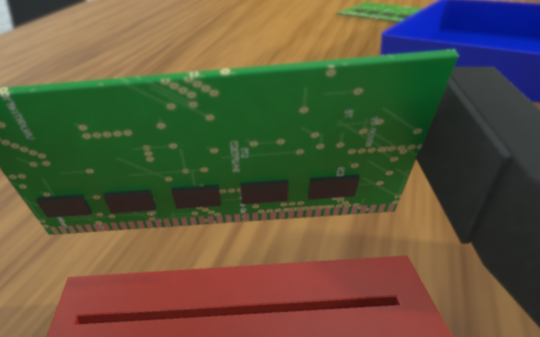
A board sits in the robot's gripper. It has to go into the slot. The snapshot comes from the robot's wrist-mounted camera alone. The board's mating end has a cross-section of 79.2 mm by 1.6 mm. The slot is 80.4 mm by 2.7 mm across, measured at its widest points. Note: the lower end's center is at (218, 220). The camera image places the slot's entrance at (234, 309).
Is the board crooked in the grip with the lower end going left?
no
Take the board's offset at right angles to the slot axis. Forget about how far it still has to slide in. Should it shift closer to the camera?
Yes
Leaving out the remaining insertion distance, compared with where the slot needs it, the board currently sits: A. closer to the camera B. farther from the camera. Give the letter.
B
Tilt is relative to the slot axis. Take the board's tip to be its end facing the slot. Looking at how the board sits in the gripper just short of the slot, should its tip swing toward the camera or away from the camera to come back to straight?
Its tip should swing 26° toward the camera.
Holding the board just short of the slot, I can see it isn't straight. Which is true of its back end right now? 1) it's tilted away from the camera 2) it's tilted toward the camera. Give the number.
2
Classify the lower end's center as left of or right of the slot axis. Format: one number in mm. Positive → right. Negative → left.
-2.0
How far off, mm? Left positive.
2.0 mm
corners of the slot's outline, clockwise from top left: (79, 315), (393, 295), (397, 304), (77, 323)
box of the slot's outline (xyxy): [77, 295, 397, 323]
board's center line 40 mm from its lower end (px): (201, 109)
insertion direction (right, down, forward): [0.09, 0.91, 0.40]
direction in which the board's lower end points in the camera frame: [0.09, 0.65, 0.76]
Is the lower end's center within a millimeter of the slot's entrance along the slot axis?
no
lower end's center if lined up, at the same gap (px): (227, 223)
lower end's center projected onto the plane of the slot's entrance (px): (226, 306)
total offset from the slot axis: 2.4 mm
